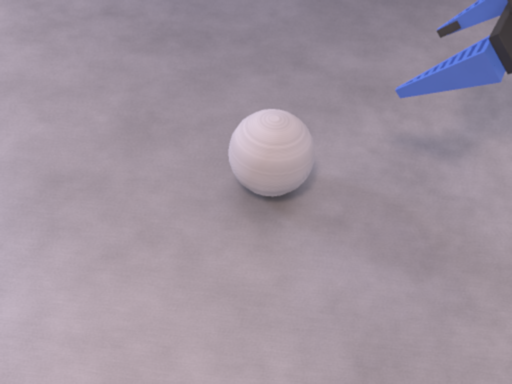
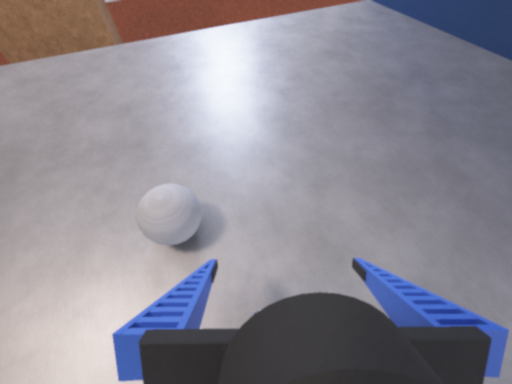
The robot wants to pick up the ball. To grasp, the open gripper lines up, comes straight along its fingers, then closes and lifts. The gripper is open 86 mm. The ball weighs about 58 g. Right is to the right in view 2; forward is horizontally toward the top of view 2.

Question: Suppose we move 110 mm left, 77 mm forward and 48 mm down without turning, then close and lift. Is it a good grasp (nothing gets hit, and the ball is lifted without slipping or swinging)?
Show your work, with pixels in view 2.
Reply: Open fingertips: (123, 203) and (208, 202)
Their height above the table: 20 mm
Way in: clear.
The fingers overlap it by 47 mm from their tips.
Width at the pads: 54 mm
Once gripped, the pads press on it about 5° from head-on.
Weight: about 58 g
Center of mass: (170, 214)
The pads can hold that.
Answer: Yes

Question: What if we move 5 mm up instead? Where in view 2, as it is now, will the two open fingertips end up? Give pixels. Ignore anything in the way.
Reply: (216, 261) and (355, 259)
